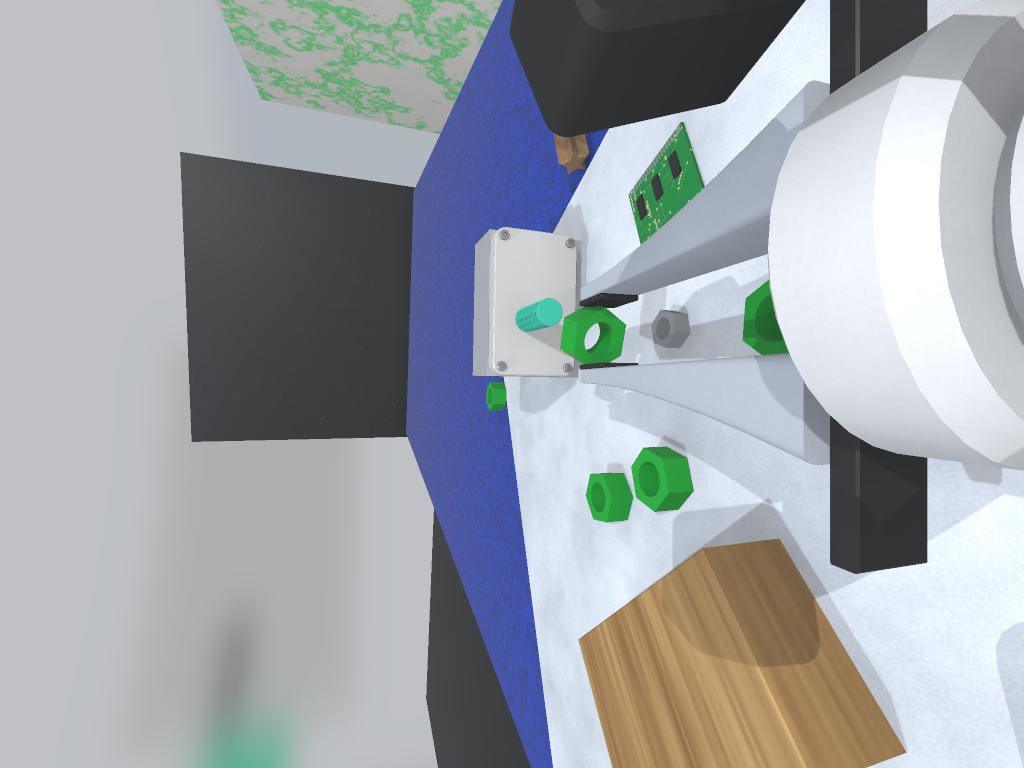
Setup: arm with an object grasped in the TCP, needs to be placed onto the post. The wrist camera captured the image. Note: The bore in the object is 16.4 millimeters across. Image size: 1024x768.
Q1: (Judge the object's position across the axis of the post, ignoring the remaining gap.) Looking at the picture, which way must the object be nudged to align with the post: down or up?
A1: Up
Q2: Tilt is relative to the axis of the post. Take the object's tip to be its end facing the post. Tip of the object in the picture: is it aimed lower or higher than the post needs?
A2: higher
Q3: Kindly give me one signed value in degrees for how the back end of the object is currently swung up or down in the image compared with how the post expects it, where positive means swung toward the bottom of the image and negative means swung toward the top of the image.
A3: +17°
